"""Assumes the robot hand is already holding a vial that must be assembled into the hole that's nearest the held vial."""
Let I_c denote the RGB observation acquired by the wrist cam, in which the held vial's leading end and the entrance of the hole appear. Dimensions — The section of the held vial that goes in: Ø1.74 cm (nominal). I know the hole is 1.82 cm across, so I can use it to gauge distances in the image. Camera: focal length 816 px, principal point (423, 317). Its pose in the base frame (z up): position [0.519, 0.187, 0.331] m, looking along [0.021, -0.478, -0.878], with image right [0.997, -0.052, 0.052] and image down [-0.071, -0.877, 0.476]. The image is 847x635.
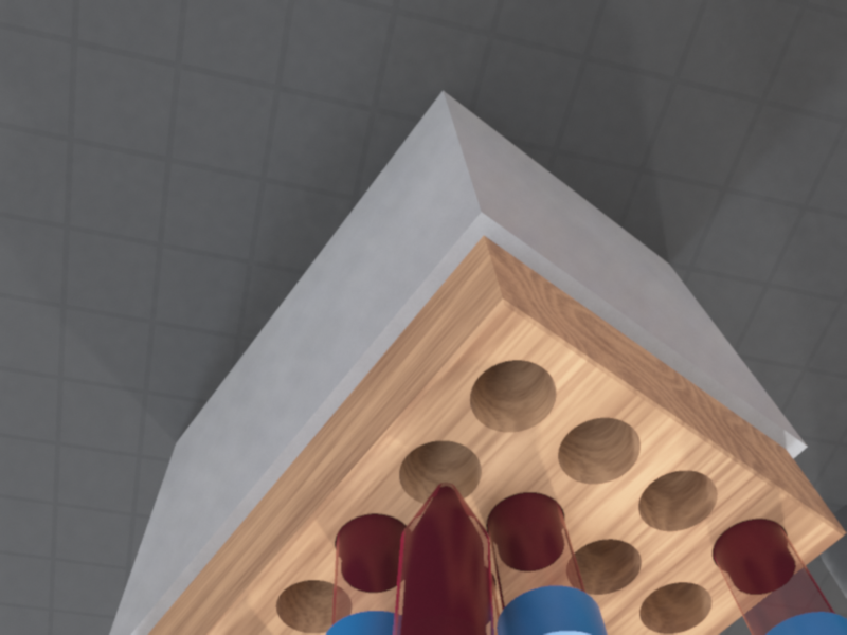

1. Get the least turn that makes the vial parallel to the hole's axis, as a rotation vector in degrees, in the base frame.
[0, 5, 0]

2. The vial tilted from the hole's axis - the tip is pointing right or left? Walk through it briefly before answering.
Tip at (446, 490)
30 mm back along its center line: (444, 602)
If it were straight, that would be at (459, 601)
The difference has a component of 15.2 px left
At about 5.6 px/mm, that's 15.2 / 5.6 = 2.7 mm
Its rear end leans asin(2.7 / 30) = 5° that way, so its tip points right
Answer: right

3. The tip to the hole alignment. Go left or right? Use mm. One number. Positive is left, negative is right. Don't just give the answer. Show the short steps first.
Tip at (446, 490), hole at (440, 473)
Gap along the axis ≈ 6.9 mm
Pushed straight in, it lands at (443, 469)
Its miss has a component of 4.0 px right
Scale that way ≈ 4.58 px/mm
Offset = 4.0 / 4.58 = 0.9 mm
Answer: 0.9

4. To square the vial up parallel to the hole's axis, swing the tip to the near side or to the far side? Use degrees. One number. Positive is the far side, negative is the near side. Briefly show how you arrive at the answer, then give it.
Tip at (446, 490)
30 mm back along its center line: (444, 602)
If it were straight, that would be at (459, 601)
The difference has a component of 0.5 px to the far side
At about 3.98 px/mm, that's 0.5 / 3.98 = 0.1 mm
Its rear end leans asin(0.1 / 30) = 0° that way
Answer: 0

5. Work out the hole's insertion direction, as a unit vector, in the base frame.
[0.00, 0.00, -1.00]

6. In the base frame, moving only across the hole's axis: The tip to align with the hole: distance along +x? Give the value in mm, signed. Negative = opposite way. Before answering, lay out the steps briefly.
Move right ≈ -0.9 mm, along [1.00, 0.05, 0.00]
Move to the far side ≈ 1.2 mm, along [0.05, -1.00, 0.00]
x: -0.9 × 1.0 + 1.2 × 0.05 = -0.8 mm
Answer: -0.8

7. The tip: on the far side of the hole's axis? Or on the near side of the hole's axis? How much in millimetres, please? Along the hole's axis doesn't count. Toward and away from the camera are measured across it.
1.2 mm to the near side

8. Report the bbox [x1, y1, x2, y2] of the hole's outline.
[399, 440, 481, 505]

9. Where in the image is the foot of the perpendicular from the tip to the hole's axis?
(442, 494)
